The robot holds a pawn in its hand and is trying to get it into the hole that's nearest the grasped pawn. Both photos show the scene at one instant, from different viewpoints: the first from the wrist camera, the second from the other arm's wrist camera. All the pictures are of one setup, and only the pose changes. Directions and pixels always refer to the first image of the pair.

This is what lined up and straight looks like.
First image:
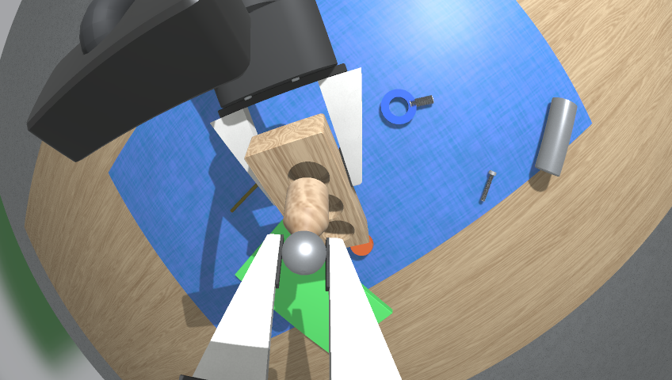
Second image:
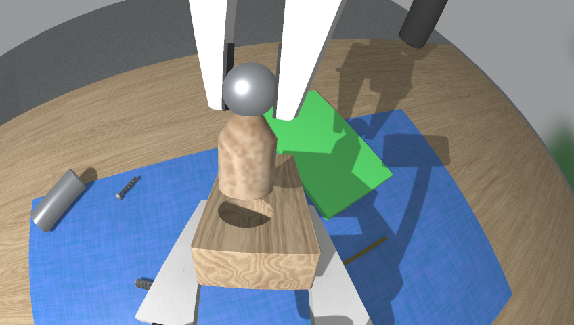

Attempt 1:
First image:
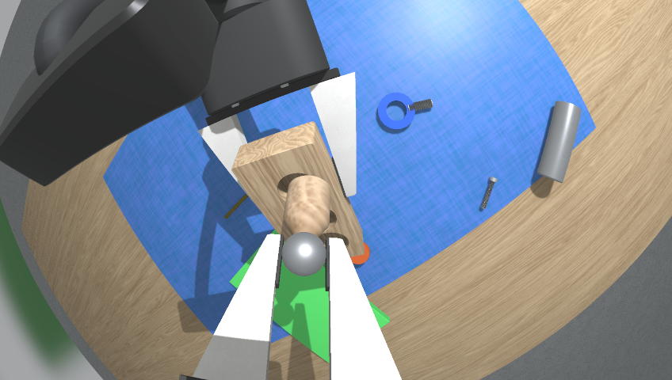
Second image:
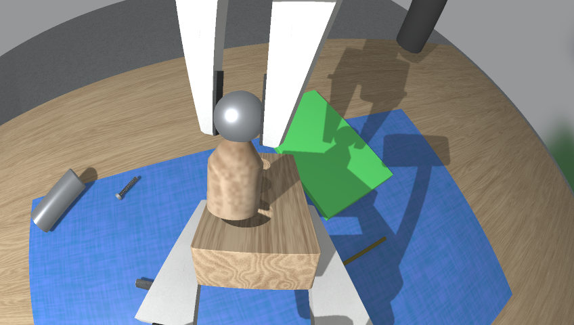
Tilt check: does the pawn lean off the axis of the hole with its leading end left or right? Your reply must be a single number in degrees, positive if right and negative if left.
1
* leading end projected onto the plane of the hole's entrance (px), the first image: (309, 188)
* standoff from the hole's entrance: 1.4 mm

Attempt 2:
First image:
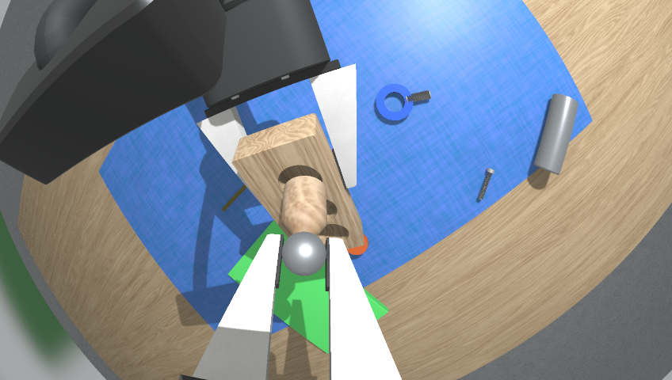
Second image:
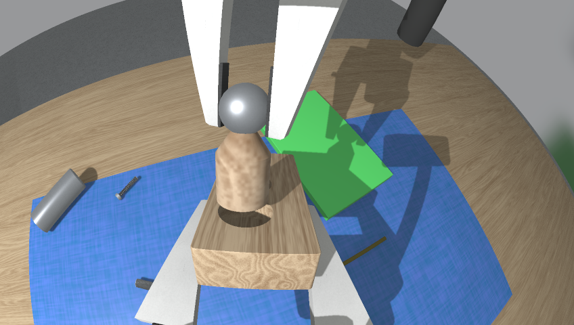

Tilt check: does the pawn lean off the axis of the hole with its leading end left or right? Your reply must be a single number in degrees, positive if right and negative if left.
-1
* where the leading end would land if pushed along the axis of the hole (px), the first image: (304, 184)
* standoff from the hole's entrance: 4.6 mm

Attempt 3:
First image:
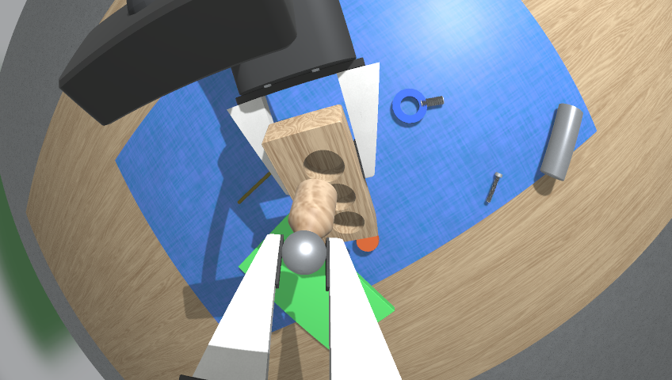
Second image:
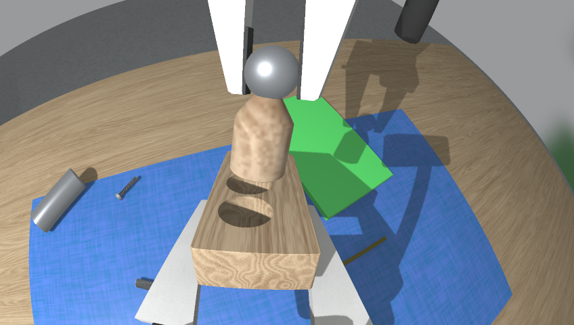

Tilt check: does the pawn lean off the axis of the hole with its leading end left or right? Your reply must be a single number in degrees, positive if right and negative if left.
5
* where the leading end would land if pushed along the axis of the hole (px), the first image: (318, 172)
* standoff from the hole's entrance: 21.3 mm

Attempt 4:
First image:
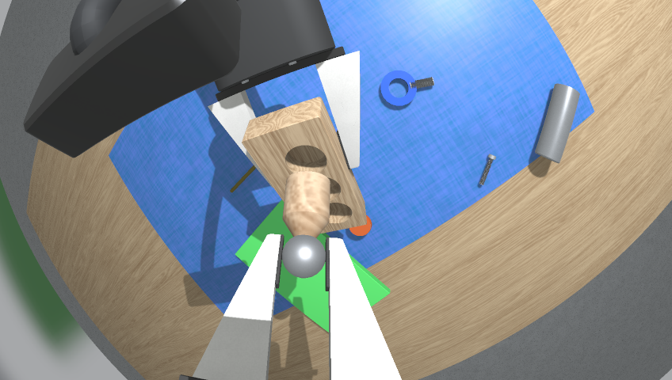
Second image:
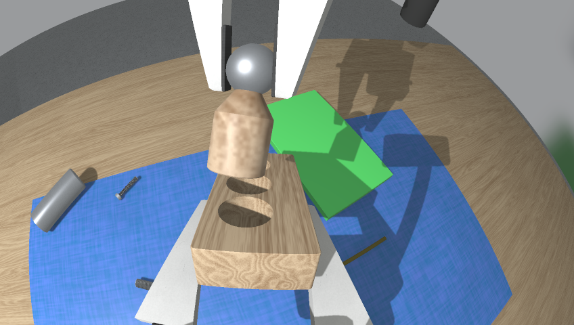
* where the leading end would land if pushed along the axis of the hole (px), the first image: (310, 155)
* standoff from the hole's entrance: 22.9 mm
